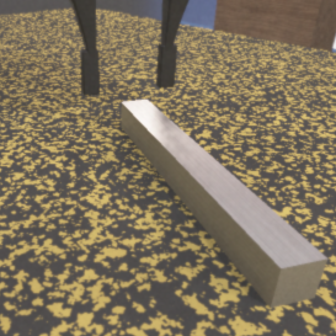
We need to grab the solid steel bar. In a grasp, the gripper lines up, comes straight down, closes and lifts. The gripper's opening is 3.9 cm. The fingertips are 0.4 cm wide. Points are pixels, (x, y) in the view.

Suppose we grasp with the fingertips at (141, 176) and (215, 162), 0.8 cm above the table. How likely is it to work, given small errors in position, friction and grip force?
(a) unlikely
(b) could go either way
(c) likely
c
